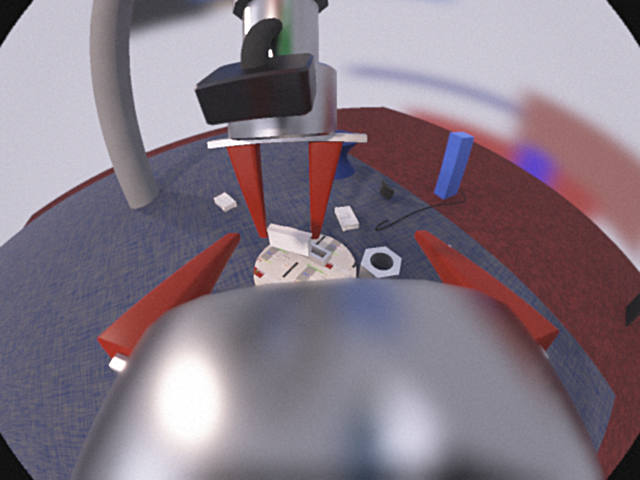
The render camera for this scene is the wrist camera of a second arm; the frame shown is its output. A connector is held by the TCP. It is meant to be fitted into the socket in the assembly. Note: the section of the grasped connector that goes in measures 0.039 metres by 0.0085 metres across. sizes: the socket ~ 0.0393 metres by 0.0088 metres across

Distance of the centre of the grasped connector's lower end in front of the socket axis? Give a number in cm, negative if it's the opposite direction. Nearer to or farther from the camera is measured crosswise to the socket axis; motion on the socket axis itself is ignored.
1.90
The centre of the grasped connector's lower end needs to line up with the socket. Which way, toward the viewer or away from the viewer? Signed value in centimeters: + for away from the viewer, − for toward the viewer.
1.90
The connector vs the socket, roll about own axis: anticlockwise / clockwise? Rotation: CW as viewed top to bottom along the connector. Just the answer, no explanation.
Anticlockwise
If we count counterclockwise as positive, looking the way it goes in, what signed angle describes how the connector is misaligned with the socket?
15.0°
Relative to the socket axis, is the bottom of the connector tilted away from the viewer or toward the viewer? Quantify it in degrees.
Away, 0.5 deg
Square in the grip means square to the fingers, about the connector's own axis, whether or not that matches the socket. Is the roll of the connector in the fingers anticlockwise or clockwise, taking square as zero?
Clockwise
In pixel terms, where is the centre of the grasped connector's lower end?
(290, 247)
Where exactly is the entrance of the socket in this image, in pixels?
(309, 247)
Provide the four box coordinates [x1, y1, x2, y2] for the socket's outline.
[292, 238, 327, 258]
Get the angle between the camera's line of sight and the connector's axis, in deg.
45.1 deg
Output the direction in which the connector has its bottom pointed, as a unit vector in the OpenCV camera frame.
[0.00, 0.73, 0.69]
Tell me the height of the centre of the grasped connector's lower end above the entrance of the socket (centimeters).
2.05 cm
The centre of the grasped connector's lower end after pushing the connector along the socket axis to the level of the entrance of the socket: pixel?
(292, 262)
